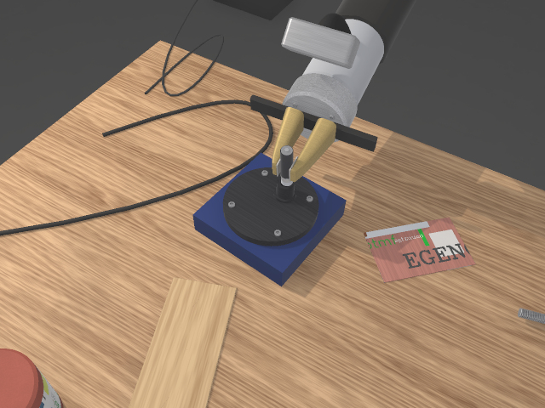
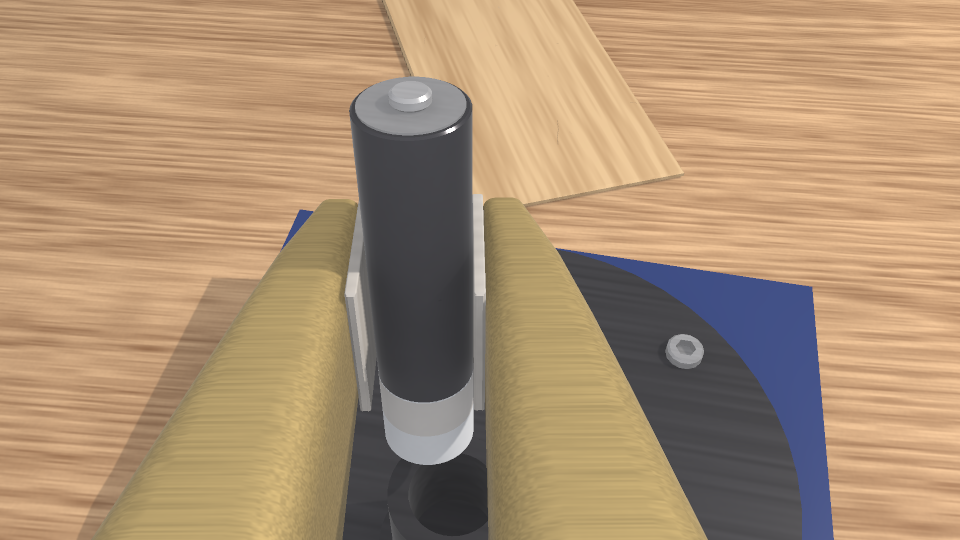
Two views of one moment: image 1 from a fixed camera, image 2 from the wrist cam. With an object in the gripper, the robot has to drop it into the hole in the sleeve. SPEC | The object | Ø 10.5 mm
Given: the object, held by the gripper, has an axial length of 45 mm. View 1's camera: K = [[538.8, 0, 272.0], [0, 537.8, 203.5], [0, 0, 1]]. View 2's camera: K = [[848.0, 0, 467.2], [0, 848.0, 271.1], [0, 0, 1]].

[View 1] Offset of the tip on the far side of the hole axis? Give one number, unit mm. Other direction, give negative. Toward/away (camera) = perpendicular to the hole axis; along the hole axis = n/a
-5.3

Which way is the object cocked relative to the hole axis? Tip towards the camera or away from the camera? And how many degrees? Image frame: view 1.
8.1° away

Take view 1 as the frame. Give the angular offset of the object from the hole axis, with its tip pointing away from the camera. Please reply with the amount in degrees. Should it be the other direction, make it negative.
8.1
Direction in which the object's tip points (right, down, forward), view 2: [0.01, 0.75, 0.66]

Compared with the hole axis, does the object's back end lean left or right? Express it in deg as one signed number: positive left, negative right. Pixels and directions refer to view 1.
2.3

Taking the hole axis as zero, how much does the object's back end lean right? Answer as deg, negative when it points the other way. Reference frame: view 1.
-2.3
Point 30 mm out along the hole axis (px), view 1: (287, 158)
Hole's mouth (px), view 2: (453, 493)
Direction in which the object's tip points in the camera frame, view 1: [0.03, 0.52, 0.85]
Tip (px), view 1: (287, 181)
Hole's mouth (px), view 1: (285, 182)
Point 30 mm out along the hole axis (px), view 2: (451, 350)
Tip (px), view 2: (429, 430)
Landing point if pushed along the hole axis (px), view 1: (286, 186)
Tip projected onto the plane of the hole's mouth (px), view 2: (430, 458)

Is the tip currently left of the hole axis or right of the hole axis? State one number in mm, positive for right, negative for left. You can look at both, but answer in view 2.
-2.6

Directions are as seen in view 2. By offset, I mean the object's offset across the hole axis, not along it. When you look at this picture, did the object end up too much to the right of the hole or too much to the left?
left
